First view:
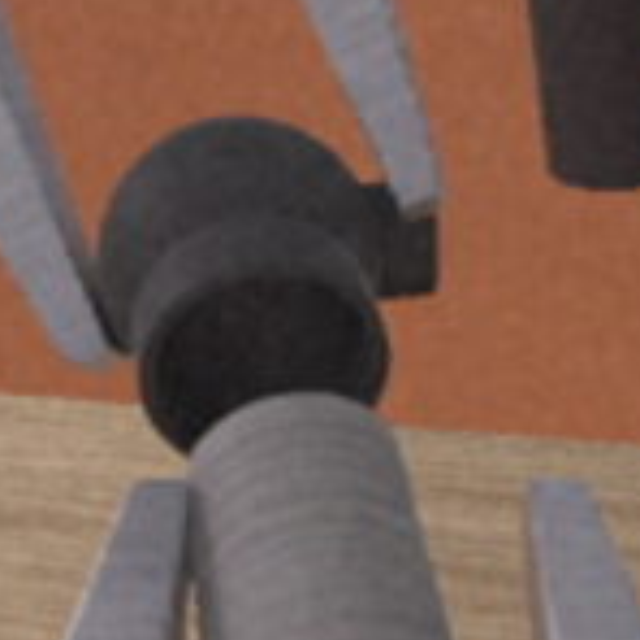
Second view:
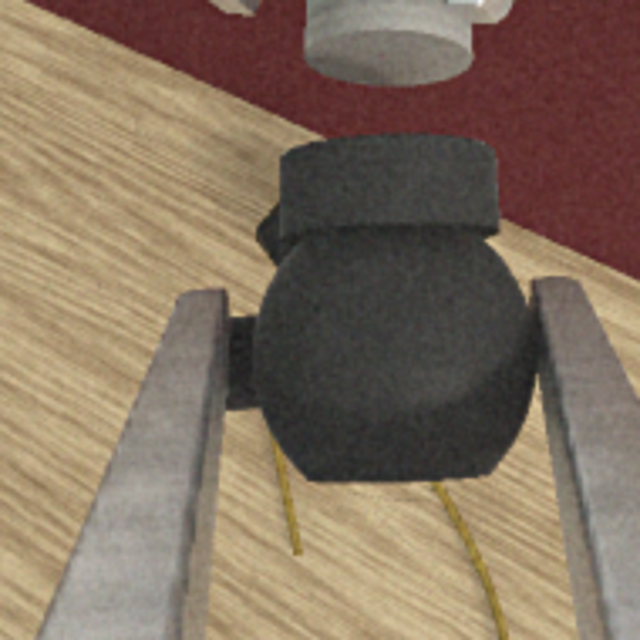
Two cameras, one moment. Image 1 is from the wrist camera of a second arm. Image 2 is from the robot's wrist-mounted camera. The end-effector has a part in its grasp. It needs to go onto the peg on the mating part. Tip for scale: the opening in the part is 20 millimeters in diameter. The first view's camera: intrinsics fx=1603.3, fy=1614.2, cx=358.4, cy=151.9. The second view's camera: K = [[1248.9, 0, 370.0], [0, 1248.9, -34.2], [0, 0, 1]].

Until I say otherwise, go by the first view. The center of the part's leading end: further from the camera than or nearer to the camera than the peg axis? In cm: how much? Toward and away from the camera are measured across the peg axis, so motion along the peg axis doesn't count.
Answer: nearer, 0.2 cm

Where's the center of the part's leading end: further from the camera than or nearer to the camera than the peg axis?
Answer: nearer

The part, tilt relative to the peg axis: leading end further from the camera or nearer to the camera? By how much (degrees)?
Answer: nearer, 6 deg

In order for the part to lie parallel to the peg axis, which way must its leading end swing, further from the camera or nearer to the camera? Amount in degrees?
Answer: further, 6 deg

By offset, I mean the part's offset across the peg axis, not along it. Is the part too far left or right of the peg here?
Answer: left
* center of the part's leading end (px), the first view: (266, 373)
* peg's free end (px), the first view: (293, 478)
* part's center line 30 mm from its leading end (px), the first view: (228, 209)
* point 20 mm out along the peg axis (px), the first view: (264, 327)
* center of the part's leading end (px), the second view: (387, 154)
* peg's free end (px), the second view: (388, 59)
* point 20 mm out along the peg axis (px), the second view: (385, 241)
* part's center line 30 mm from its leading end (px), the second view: (398, 460)
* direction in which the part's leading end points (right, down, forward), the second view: [-0.03, -0.95, 0.33]
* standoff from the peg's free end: 1.1 cm
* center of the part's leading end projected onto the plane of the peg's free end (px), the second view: (388, 52)
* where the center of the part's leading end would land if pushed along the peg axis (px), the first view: (283, 462)
